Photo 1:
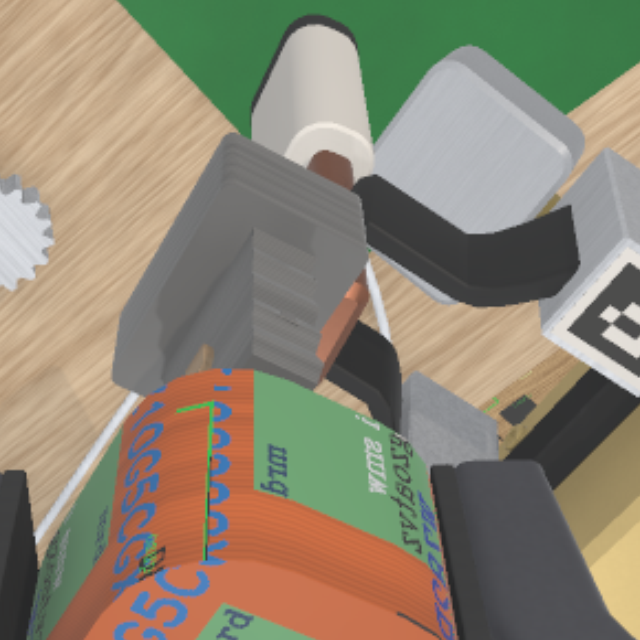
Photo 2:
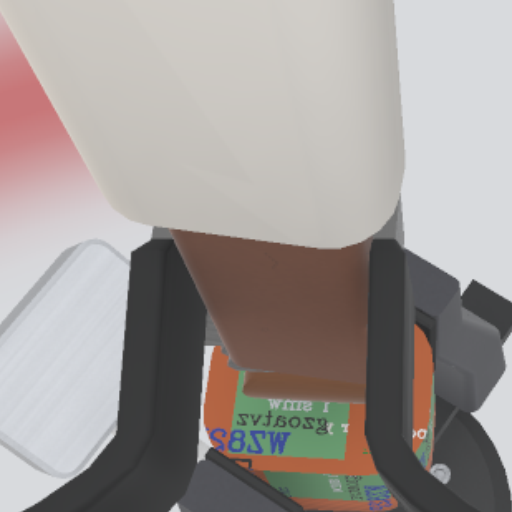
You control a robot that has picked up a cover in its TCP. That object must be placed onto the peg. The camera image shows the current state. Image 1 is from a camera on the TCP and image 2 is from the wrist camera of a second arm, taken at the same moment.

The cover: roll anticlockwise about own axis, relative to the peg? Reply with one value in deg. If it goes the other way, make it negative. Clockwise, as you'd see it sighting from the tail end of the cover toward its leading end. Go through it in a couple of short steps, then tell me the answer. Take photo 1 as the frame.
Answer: Across its leading end, its midline runs from (169, 227) to (302, 291)
Matched to the peg, that would run from (166, 233) to (305, 286)
So it's rolled about 5° clockwise
Answer: -5
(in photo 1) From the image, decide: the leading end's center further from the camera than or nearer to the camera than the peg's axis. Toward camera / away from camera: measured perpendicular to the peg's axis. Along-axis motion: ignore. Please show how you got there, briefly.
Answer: Photo 1: leading end at (237, 260), peg at (322, 341)
Photo 2: leading end at (273, 236), peg at (310, 354)
Let g be the gap along the axis, d the offset away from photo 1's camera, and s the offset to the right in photo 1
s ≈ -10.3 mm
In photo 1 it looks -10.5 mm out along the axis: 0.55 g + 0.84 d + 0.05 s = -10.5
In photo 2 it looks -0.1 mm across the axis (right is positive): 0.6 d - 0.8 s = -0.1
Solving: g = 3.1 mm, d = -13.9 mm
Answer: Nearer
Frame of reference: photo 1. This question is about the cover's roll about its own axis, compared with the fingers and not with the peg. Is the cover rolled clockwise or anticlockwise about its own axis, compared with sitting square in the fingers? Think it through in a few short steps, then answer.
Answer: Across its leading end, its midline runs from (169, 227) to (302, 291)
Square in the fingers, that would run from (161, 261) to (312, 259)
So it's rolled about 30° clockwise
Answer: Clockwise
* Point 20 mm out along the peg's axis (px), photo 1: (329, 435)
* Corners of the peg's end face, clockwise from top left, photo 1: (335, 293), (358, 302), (310, 387), (287, 378)
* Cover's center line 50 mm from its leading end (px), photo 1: (231, 534)
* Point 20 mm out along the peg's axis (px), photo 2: (328, 413)
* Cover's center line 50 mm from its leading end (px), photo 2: (318, 383)
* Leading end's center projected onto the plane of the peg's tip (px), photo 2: (269, 225)
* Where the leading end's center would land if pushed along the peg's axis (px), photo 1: (237, 248)
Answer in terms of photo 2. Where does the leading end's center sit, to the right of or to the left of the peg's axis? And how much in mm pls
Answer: Left, 0.1 mm
